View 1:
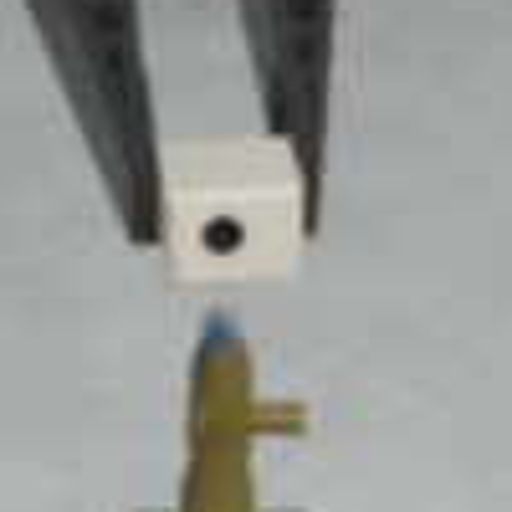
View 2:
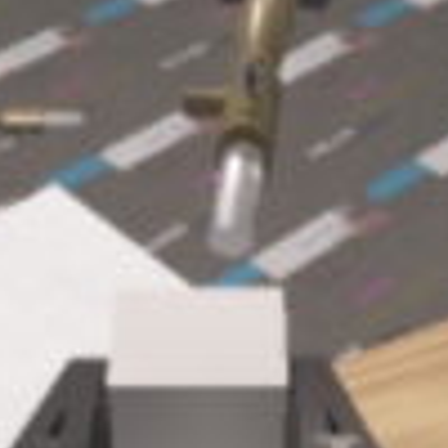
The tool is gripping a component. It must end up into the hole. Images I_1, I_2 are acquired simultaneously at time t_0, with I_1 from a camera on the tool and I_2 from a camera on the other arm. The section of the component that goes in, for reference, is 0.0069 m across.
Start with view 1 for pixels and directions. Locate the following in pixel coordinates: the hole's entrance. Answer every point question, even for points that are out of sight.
(223, 235)

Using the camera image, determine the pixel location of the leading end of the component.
(223, 323)

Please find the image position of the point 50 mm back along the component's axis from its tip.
(217, 497)

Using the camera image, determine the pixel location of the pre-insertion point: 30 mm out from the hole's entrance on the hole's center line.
(245, 337)

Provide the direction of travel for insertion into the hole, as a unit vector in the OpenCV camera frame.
[-0.10, -0.61, 0.78]

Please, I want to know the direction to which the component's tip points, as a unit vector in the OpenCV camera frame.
[0.02, -0.51, 0.86]

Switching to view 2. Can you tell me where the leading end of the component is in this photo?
(230, 242)

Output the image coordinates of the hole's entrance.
(214, 324)

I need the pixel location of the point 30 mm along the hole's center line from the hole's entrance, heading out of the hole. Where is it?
(215, 187)

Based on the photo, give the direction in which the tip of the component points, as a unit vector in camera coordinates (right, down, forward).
[-0.12, 0.77, -0.62]

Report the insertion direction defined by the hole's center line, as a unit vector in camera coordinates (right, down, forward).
[0.00, 0.69, -0.72]

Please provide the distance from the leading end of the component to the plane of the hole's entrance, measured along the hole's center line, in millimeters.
21.0 mm

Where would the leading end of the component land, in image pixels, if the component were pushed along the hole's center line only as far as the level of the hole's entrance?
(231, 340)

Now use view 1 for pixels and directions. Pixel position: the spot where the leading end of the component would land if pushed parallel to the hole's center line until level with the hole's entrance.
(209, 253)

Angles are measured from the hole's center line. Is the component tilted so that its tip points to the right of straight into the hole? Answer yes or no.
yes

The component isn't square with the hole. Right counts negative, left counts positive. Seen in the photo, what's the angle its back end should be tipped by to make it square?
-6°

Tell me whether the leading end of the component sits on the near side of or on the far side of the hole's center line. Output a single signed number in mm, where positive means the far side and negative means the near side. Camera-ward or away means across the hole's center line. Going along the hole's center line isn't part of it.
2.7

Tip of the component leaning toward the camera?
No

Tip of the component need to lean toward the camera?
Yes

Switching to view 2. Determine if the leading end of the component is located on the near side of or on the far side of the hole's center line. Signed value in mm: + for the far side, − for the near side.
3.2
